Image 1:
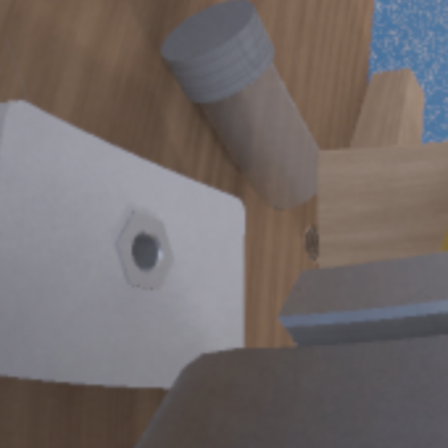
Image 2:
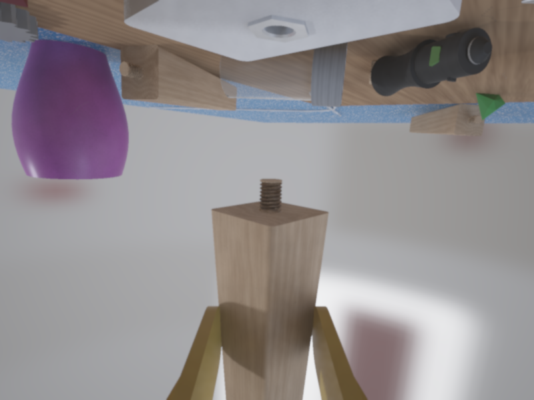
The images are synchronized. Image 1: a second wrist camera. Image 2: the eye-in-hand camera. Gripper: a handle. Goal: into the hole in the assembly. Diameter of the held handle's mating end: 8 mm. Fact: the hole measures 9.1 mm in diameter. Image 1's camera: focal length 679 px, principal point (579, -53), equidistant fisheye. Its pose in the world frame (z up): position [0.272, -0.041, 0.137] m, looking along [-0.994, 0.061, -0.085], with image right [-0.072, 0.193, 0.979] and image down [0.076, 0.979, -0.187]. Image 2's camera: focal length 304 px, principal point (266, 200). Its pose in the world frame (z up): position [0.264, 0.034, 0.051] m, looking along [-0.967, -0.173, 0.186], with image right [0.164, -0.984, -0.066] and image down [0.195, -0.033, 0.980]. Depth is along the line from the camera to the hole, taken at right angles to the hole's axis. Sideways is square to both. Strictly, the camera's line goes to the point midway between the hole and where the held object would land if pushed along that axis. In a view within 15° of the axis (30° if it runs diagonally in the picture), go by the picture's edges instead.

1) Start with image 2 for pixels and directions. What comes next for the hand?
Swing the handle's back end 2° left, pivoting on its tip. Shift the handle 0.7 mm left and 2.1 mm to the near side. Then guide it straight in.

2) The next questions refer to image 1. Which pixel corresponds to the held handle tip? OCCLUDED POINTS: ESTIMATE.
(313, 244)

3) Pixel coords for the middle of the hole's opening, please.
(147, 251)

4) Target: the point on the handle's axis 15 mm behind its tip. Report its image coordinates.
(377, 239)

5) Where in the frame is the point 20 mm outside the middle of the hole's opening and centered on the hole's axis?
(211, 253)

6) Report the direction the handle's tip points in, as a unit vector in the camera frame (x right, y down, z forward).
[-0.97, 0.22, 0.10]

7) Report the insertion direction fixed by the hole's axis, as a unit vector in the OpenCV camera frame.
[-0.98, 0.19, 0.08]

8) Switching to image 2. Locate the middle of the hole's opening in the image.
(278, 32)

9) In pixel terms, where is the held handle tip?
(271, 179)

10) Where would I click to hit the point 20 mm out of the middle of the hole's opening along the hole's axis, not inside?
(274, 99)

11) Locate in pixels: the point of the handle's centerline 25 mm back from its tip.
(269, 249)

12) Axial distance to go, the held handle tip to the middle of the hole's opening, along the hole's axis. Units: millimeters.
46.1 mm

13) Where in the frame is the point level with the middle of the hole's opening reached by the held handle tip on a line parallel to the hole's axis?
(281, 34)

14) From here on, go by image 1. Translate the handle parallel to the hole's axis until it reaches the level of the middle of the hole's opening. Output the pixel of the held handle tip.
(150, 244)
